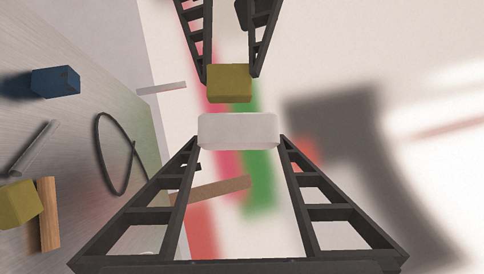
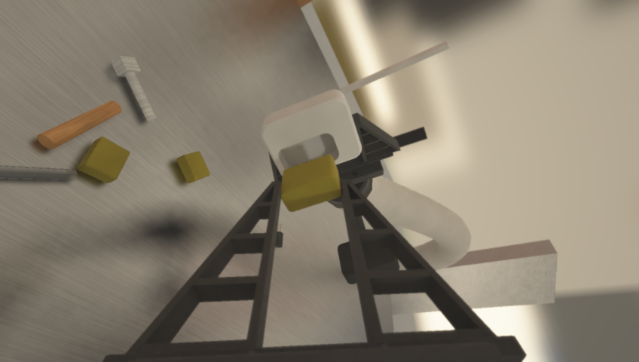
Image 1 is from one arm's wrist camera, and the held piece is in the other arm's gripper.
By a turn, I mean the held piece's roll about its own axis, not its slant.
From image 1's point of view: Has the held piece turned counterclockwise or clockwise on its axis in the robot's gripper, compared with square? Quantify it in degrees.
Clockwise, 20.3 degrees
